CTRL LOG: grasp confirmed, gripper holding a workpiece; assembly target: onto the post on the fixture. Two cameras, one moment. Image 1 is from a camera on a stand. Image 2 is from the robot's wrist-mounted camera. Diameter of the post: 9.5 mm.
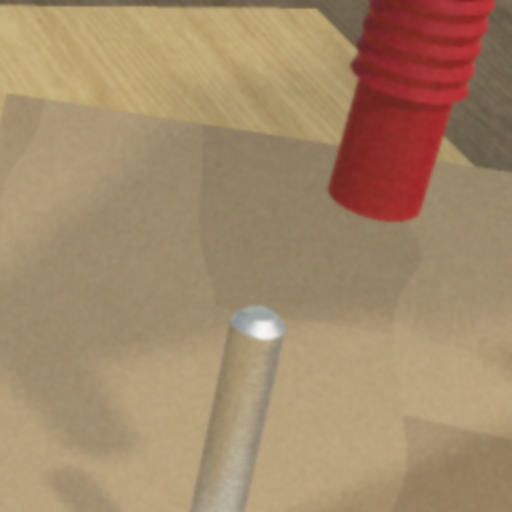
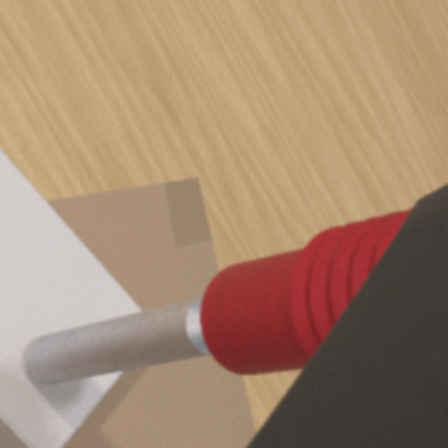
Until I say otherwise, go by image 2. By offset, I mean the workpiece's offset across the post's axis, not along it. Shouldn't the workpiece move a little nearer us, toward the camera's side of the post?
No
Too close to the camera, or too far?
Too close.
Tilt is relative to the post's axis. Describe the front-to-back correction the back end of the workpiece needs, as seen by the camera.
Leaning away from the camera
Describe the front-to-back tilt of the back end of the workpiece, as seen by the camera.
Leaning toward the camera
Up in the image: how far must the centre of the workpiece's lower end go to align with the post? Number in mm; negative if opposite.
0
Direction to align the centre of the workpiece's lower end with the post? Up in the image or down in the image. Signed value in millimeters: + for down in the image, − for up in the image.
0
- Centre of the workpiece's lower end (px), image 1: (373, 200)
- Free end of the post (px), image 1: (260, 313)
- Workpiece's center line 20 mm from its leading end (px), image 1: (405, 89)
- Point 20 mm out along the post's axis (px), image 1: (283, 209)
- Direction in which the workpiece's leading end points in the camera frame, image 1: [-0.16, 0.86, 0.49]
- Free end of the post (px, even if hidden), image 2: (217, 323)
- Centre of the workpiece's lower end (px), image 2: (245, 318)
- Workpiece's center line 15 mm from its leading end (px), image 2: (314, 306)
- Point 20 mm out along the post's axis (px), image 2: (299, 306)
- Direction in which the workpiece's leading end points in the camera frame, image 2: [-0.72, 0.23, 0.66]
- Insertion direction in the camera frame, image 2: [-0.74, 0.25, 0.62]
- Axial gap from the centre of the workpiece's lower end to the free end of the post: 25 mm
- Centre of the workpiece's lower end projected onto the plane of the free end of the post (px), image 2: (144, 340)
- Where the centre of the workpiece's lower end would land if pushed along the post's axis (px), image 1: (343, 328)
